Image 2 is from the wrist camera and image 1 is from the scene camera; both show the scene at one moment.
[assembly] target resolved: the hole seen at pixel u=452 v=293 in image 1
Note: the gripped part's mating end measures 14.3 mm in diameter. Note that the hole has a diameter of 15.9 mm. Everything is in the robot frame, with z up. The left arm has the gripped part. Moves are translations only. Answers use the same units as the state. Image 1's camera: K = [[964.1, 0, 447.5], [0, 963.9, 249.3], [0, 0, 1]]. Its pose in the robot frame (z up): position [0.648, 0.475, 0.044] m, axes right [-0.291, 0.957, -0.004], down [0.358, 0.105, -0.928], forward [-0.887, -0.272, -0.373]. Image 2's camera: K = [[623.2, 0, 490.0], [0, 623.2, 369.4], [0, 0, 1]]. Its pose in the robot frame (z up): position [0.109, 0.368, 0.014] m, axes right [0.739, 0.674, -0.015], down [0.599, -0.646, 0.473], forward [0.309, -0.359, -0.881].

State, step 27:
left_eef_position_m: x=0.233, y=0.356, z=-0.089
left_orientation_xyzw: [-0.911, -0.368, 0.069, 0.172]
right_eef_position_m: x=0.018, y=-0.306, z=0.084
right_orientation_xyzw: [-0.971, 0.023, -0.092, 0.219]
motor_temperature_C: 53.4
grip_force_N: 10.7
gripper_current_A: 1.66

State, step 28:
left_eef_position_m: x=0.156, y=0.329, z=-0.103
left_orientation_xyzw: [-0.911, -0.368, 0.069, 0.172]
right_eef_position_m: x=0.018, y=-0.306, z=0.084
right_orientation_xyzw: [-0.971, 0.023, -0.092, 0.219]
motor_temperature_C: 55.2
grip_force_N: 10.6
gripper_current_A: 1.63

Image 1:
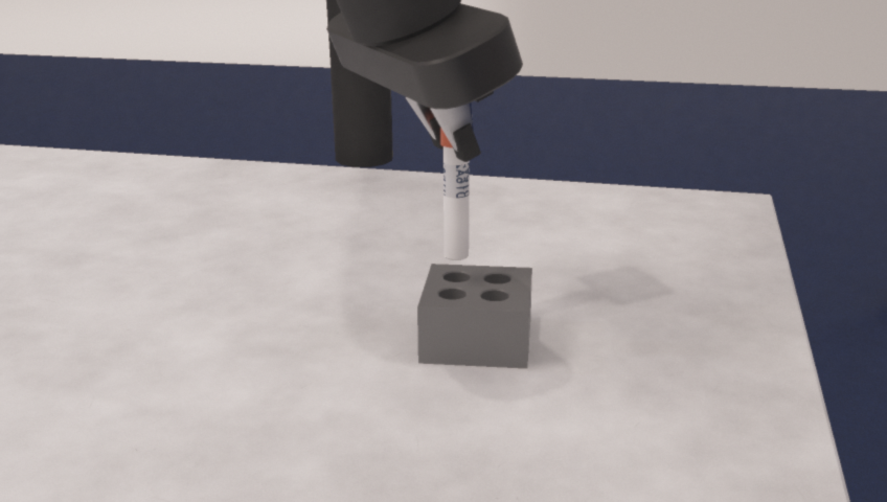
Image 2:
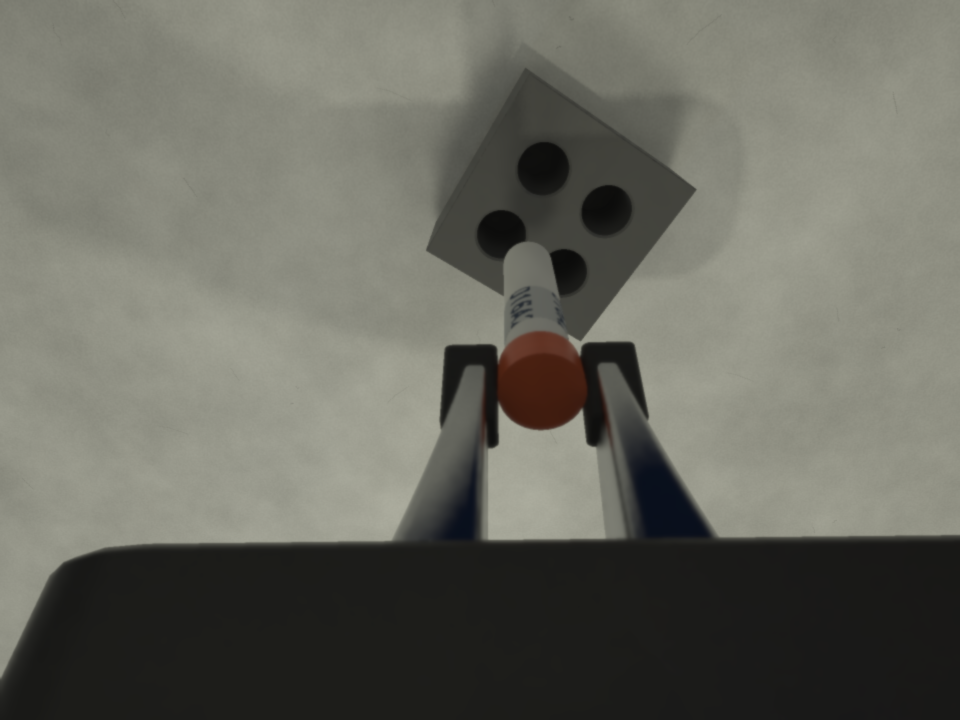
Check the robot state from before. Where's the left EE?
x=0.156, y=0.329, z=-0.103
